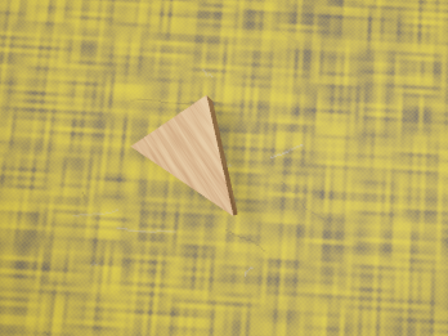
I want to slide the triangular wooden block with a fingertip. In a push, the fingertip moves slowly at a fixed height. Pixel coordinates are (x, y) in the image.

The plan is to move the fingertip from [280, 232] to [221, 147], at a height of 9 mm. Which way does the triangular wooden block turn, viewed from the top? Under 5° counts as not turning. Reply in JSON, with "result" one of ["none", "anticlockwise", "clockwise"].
{"result": "none"}
